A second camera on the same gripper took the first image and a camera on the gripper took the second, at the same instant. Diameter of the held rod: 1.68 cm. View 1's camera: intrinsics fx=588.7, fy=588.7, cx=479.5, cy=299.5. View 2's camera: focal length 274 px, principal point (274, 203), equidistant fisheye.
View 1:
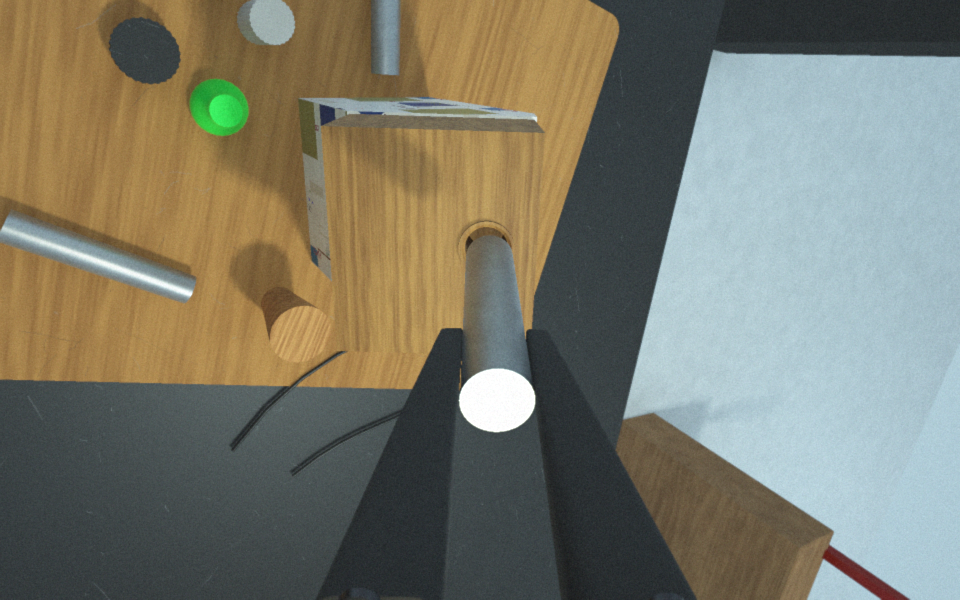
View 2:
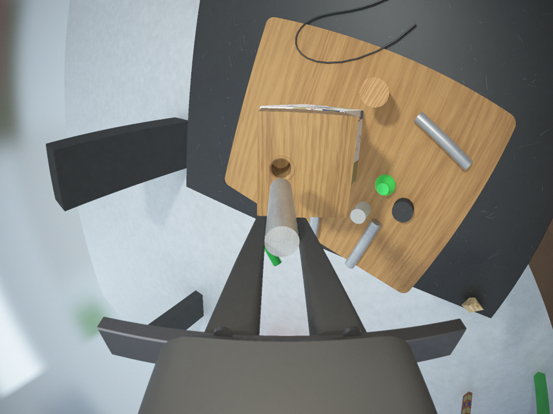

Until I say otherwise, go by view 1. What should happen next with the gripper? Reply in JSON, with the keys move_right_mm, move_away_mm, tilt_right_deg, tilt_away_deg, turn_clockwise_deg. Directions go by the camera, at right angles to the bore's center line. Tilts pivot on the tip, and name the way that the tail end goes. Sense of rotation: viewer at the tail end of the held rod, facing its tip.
{"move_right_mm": -1.0, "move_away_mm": 6.7, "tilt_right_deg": 0, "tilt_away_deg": -3, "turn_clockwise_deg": 0}
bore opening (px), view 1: (486, 248)
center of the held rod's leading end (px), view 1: (489, 257)
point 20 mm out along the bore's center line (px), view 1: (486, 264)
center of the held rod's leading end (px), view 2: (280, 188)
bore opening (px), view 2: (281, 168)
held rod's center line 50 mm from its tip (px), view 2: (281, 212)
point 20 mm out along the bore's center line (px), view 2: (281, 175)
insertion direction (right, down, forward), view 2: [0.00, -0.40, 0.92]
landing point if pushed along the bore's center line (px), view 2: (280, 176)
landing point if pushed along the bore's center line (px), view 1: (488, 233)

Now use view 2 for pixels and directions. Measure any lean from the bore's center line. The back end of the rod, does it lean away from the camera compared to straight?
No

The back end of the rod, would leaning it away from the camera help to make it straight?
Yes
